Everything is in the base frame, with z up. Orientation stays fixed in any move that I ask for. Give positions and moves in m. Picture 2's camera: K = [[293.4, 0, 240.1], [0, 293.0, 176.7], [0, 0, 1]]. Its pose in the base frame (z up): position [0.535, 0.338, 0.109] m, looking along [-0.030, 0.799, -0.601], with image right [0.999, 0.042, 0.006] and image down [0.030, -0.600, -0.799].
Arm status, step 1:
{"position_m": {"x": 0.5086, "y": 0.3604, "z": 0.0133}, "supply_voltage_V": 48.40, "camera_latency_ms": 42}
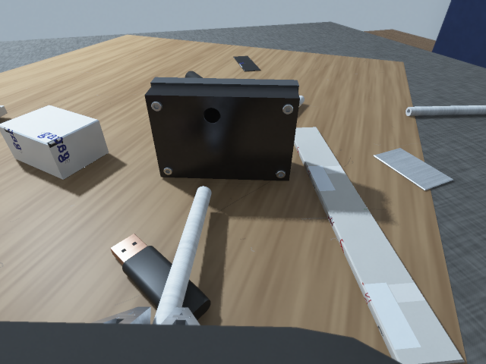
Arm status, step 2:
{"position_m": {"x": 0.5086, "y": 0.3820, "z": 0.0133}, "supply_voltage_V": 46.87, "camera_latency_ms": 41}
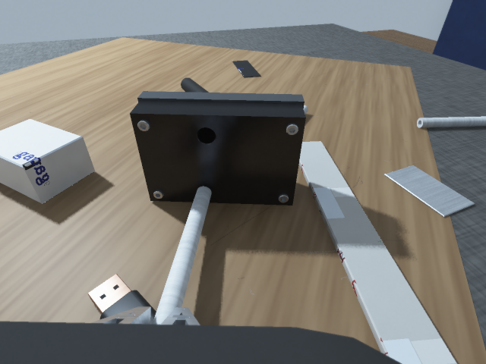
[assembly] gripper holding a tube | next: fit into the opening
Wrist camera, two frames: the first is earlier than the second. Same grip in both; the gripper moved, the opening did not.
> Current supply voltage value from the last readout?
46.87 V
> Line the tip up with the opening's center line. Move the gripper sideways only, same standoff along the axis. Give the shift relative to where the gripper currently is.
{"x": 0.0029, "y": 0.0000, "z": 0.0321}
